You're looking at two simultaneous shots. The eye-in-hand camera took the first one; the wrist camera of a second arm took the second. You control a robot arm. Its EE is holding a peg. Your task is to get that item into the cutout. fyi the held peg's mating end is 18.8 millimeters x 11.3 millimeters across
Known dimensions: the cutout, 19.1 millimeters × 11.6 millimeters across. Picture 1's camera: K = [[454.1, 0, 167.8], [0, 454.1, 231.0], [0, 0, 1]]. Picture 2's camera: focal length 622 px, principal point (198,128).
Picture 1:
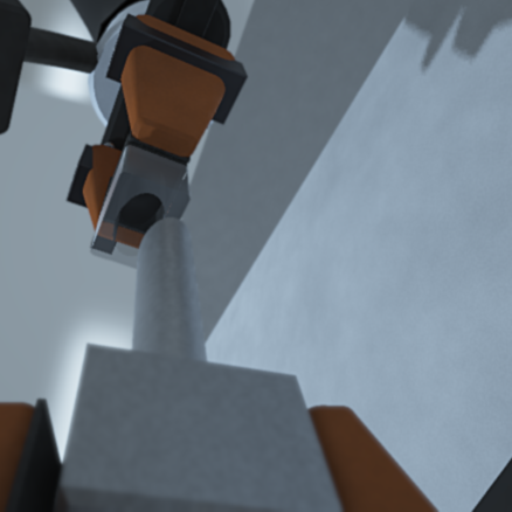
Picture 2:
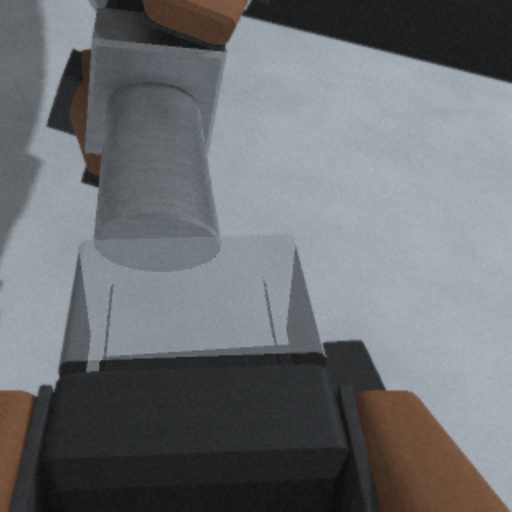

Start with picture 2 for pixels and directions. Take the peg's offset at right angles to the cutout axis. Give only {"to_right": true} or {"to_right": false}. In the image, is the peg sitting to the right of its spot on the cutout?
{"to_right": false}
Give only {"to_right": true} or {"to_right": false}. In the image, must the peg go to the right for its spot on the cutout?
{"to_right": true}
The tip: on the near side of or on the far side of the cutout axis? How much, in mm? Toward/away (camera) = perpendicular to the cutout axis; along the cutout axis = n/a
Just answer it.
far side, 5 mm
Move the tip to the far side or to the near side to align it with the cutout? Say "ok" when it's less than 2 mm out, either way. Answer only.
near side
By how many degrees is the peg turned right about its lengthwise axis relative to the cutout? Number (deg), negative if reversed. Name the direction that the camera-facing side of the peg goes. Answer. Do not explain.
8
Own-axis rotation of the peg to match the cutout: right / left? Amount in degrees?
left, 8°
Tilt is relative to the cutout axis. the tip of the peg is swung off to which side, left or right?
right
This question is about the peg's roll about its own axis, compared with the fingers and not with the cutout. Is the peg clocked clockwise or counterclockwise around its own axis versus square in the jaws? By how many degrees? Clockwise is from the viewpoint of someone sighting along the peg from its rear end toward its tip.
clockwise, 14°
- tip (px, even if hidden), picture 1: (164,253)
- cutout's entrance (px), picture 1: (138,226)
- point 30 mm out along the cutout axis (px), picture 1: (129,309)
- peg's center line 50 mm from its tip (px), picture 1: (170,480)
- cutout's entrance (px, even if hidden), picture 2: (188,291)
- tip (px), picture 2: (158,245)
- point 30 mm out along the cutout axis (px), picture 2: (183,153)
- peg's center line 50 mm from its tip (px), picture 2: (152,88)
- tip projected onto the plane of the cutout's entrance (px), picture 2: (157,322)
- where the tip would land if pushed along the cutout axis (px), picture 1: (164,220)
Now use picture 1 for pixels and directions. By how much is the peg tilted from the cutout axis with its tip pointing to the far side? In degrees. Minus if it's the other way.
2
